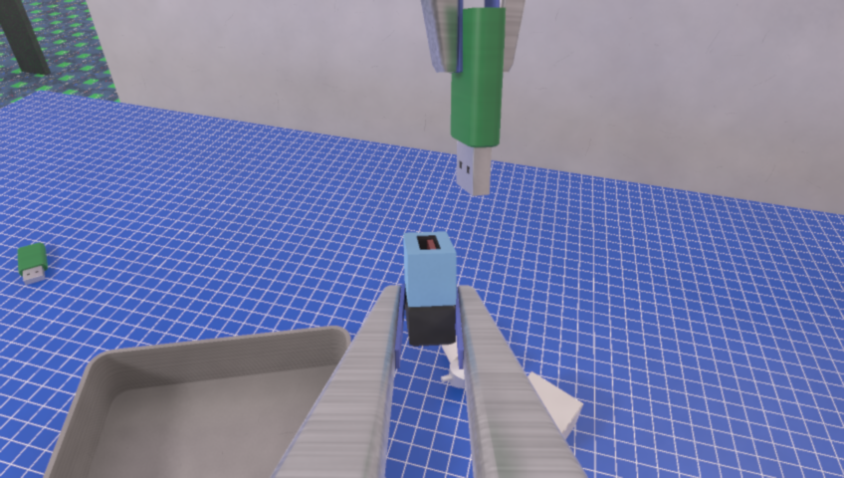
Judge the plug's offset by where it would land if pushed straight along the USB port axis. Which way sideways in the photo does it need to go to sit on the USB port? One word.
left
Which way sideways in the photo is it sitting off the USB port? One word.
right
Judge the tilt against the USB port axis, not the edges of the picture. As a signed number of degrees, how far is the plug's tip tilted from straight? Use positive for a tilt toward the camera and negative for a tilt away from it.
-5°
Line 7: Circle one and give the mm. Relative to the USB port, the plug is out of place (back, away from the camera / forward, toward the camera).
Back, away from the camera, 4.5 mm
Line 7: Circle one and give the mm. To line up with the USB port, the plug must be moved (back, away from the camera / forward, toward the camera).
Forward, toward the camera, 4.5 mm
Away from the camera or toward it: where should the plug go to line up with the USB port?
Toward it
